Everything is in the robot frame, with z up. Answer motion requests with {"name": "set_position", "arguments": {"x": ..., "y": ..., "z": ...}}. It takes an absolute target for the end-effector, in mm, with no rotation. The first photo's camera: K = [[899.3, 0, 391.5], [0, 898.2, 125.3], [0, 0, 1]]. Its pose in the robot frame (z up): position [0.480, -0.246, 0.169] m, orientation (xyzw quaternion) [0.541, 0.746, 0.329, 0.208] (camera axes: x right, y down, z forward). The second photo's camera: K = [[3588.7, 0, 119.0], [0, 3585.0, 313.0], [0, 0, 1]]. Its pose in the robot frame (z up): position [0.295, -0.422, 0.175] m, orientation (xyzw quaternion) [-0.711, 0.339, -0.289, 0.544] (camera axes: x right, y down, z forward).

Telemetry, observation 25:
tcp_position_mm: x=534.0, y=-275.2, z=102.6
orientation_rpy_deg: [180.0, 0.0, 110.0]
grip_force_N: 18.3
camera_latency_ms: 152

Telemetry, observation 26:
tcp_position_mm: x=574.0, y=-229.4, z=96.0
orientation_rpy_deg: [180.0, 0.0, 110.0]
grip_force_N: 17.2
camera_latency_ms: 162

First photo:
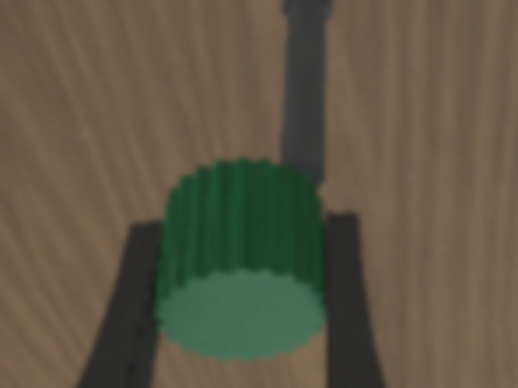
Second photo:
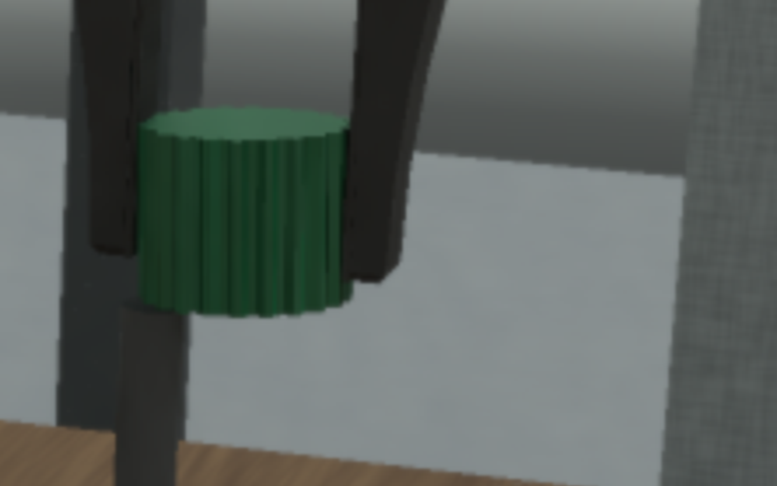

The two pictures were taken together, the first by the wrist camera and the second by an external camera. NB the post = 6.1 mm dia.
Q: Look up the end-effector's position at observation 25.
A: x=534.0, y=-275.2, z=102.6
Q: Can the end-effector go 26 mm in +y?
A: {"name": "set_position", "arguments": {"x": 574.0, "y": -203.4, "z": 96.0}}
